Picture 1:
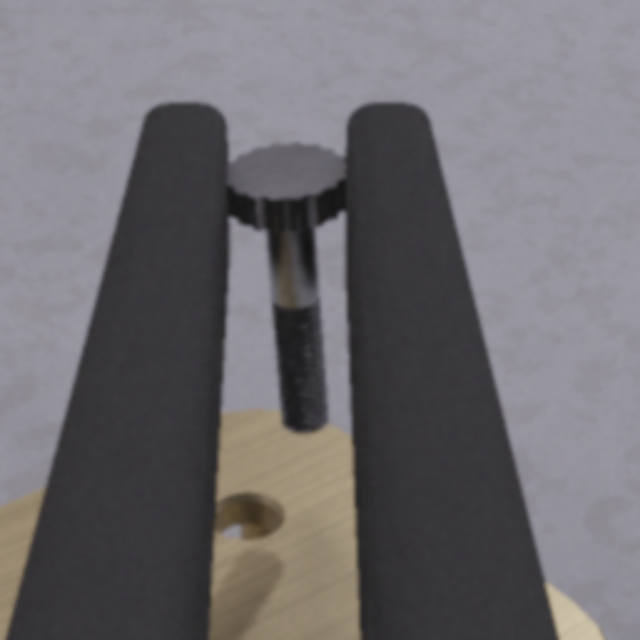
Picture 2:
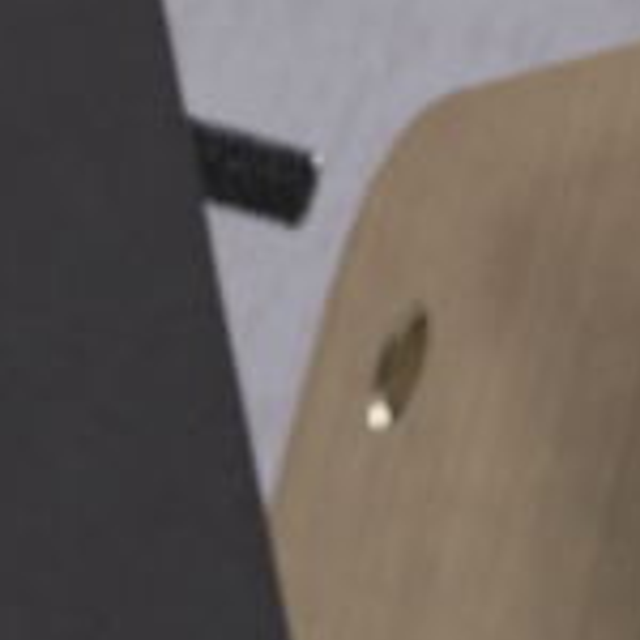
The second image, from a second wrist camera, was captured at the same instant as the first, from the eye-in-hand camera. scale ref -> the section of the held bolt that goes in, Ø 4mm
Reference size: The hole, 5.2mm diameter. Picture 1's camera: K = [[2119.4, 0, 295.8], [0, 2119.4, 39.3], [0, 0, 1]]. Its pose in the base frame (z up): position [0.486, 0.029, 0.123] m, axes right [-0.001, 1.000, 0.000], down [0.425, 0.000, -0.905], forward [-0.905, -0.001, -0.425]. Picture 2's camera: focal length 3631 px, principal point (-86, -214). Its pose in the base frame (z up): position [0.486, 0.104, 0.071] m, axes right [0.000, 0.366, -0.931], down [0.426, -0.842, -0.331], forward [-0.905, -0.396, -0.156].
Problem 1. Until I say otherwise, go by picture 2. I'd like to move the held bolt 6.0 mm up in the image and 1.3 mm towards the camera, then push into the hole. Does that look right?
Not yet. That move goes the wrong way. Swing the held bolt's tail end 2° up in the image and 4° towards the camera, pivoting on its tip. Shift the held bolt 6.0 mm down in the image and 1.3 mm towards the camera. Then push it straight in.
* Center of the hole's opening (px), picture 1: (247, 515)
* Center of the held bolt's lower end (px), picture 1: (305, 422)
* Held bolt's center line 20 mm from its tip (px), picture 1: (288, 200)
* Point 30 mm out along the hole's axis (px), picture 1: (243, 186)
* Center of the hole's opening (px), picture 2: (399, 365)
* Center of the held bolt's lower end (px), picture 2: (308, 192)
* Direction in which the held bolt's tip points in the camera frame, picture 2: [0.95, 0.29, 0.10]
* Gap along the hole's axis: 6.1 mm
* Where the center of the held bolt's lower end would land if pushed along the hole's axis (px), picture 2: (431, 234)
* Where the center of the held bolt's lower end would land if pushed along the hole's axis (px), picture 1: (305, 484)
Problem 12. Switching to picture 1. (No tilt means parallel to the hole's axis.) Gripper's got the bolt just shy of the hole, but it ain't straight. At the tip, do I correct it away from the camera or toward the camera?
Away
